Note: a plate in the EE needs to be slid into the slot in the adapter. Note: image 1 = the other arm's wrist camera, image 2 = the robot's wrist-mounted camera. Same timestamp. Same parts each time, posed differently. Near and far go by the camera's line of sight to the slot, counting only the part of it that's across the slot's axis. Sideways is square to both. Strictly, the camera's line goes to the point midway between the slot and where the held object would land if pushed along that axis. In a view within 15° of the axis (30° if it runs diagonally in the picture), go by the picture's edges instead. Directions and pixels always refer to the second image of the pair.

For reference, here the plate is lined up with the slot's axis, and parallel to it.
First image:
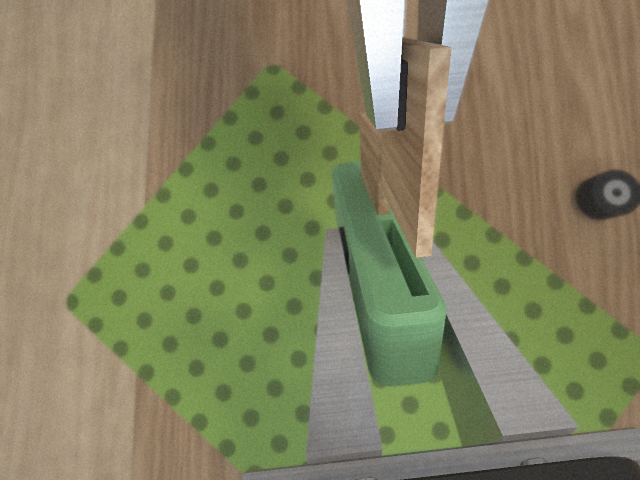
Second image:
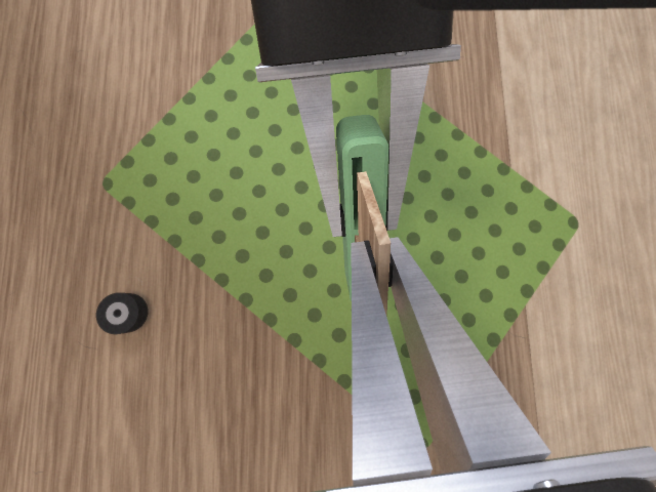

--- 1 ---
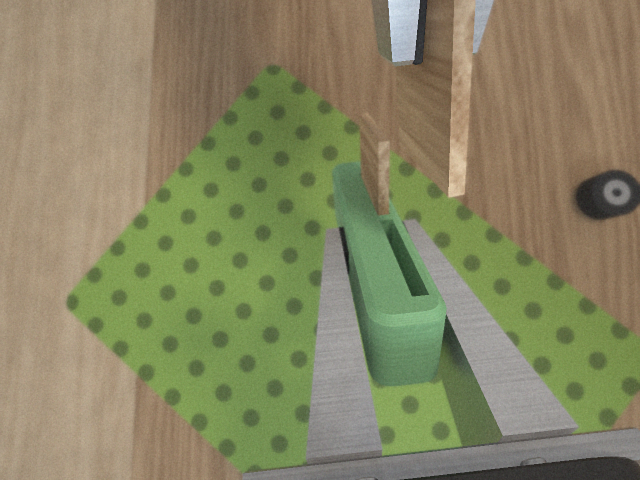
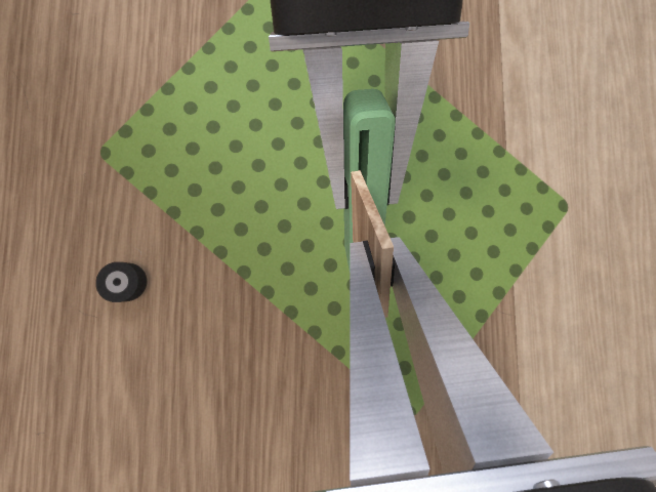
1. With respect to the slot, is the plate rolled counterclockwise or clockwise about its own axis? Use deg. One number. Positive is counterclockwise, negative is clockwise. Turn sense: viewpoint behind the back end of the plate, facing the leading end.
2
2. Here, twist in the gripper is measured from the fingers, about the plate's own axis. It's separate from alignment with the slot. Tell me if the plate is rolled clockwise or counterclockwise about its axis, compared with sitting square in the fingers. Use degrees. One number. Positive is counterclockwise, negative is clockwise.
0
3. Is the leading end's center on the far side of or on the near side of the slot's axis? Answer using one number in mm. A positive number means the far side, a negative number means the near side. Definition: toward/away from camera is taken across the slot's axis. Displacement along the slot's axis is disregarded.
2

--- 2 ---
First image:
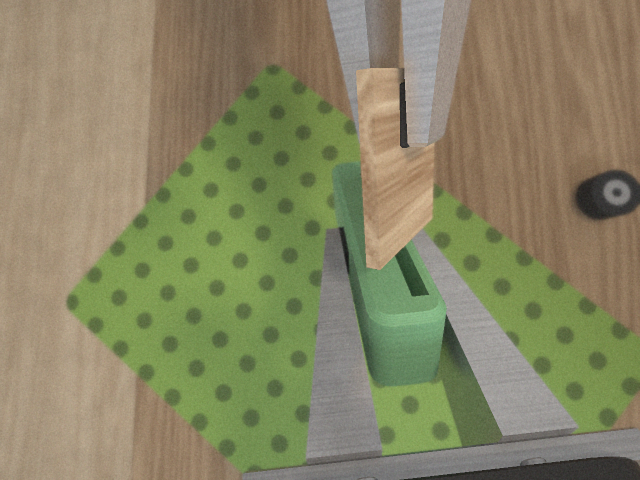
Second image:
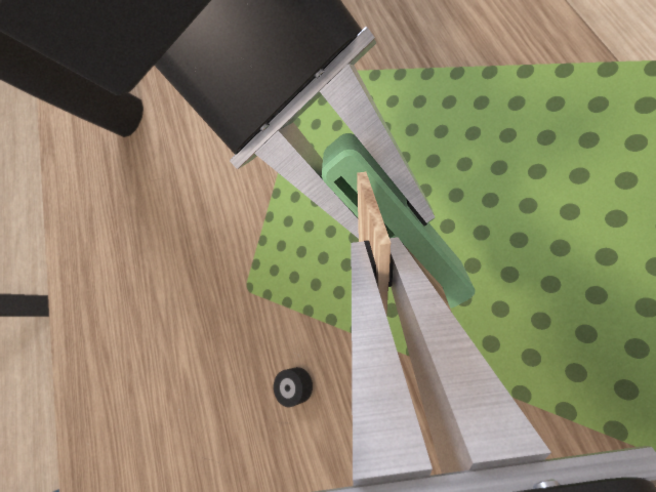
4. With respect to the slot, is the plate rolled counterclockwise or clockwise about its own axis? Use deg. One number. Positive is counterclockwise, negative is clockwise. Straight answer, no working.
-37
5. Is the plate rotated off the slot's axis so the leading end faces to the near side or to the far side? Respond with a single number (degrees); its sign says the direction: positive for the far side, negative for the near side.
-9
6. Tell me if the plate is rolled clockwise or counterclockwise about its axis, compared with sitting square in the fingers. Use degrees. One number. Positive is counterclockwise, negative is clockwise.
0
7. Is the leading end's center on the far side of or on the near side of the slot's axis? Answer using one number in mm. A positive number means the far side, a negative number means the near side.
-3

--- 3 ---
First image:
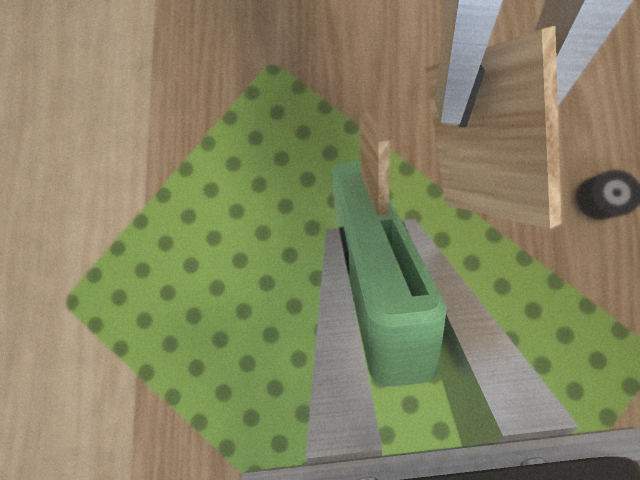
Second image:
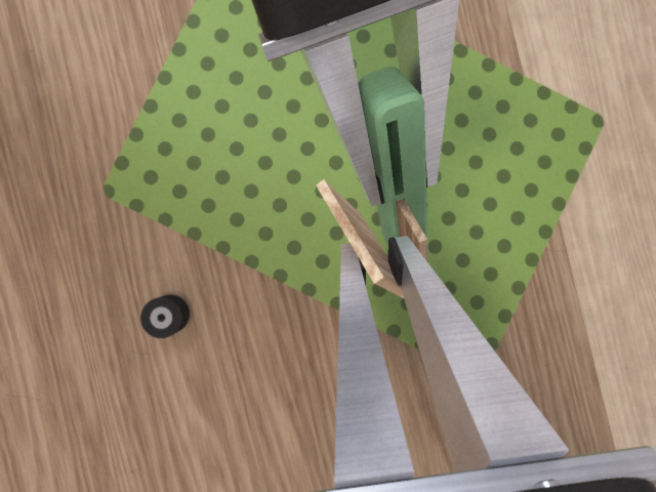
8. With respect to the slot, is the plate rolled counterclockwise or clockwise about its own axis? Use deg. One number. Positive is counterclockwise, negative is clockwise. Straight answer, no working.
19
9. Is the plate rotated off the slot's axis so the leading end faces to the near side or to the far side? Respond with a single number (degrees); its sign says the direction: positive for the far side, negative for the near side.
-15
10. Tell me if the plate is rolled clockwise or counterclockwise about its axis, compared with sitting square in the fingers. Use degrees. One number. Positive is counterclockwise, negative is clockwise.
26
